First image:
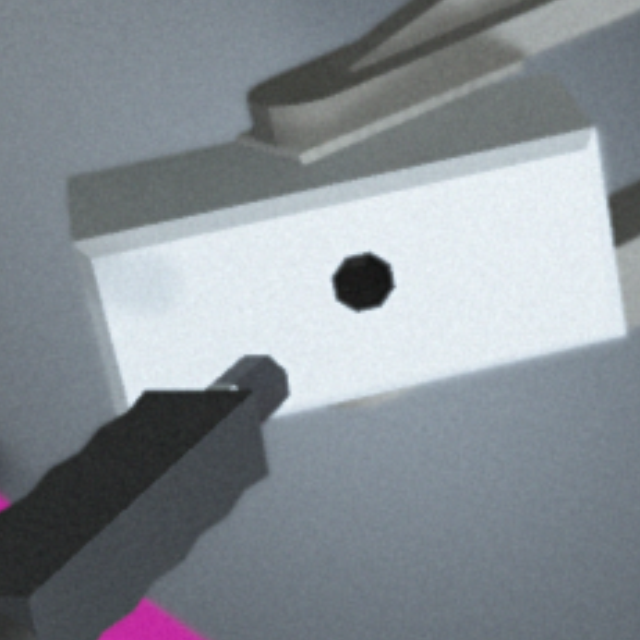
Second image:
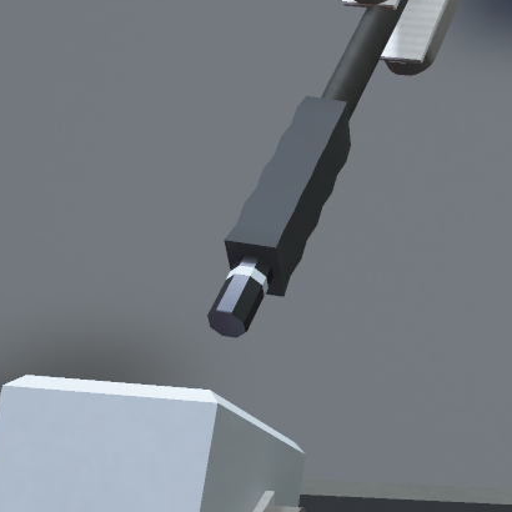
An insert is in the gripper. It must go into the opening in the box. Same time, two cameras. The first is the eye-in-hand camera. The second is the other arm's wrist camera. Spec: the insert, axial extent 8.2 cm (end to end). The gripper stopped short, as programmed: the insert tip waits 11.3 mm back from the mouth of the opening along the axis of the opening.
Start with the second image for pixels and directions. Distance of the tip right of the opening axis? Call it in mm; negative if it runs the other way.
1.7

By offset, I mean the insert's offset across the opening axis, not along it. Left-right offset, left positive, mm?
-1.7 mm

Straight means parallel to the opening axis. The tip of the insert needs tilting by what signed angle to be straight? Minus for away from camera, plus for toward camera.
-26.8°

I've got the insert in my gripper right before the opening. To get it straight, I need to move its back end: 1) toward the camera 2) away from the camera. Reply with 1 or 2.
1

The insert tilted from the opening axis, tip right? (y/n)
no

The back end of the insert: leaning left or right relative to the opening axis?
right

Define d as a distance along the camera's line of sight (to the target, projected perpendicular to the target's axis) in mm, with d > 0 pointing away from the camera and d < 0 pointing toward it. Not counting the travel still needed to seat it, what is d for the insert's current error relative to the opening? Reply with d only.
9.0

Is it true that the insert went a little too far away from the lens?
Yes
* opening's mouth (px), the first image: (363, 282)
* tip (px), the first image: (262, 381)
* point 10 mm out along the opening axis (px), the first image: (383, 333)
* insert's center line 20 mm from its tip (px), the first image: (132, 500)
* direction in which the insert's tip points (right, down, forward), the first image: [0.31, -0.39, 0.87]
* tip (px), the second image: (226, 324)
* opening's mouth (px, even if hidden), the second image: (194, 415)
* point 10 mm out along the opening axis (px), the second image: (210, 318)
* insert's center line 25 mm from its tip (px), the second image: (297, 183)
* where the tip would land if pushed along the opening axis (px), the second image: (209, 426)
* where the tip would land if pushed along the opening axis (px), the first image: (246, 320)

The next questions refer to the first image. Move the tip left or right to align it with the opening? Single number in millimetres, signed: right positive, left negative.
9.2

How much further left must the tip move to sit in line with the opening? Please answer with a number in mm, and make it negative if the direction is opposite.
-9.2
